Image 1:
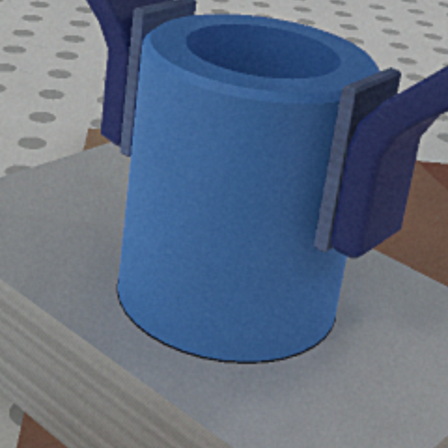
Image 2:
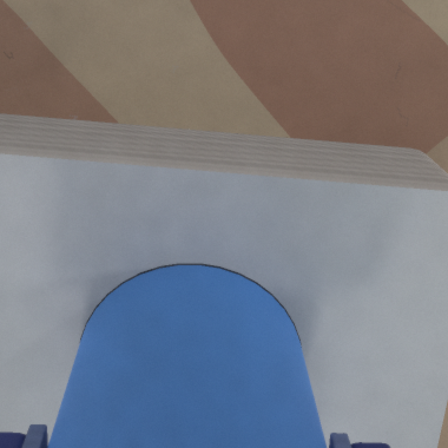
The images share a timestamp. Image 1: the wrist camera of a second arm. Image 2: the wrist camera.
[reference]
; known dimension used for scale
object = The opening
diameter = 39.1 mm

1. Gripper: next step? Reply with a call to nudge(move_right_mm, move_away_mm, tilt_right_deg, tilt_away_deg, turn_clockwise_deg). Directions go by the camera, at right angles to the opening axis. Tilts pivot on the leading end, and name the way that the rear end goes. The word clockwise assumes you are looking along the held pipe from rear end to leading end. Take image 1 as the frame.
nudge(0.0, 0.0, 0, 0, 0)

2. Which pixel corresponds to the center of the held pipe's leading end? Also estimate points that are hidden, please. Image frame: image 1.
(227, 292)

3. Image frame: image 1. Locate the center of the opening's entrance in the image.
(226, 294)

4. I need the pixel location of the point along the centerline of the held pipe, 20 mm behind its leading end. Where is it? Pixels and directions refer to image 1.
(242, 192)

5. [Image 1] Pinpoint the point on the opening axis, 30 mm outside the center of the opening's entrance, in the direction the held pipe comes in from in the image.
(249, 141)

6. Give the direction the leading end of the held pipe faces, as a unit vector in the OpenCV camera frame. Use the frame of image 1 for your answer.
[-0.12, 0.93, 0.35]

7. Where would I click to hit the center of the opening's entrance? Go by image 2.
(190, 365)

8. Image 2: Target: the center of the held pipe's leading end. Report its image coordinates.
(190, 366)

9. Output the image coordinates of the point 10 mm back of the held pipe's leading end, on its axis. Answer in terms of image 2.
(189, 408)

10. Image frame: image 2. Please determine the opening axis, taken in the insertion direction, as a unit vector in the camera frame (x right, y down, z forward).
[0.01, -0.24, 0.97]

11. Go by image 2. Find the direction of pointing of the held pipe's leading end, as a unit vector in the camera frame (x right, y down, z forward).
[0.01, -0.24, 0.97]

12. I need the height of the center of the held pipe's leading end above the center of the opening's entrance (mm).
0.4

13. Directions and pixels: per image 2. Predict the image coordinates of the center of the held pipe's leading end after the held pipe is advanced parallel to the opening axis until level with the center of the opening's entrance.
(190, 365)

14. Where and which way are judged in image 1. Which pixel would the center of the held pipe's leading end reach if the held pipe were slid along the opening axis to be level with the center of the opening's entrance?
(226, 294)
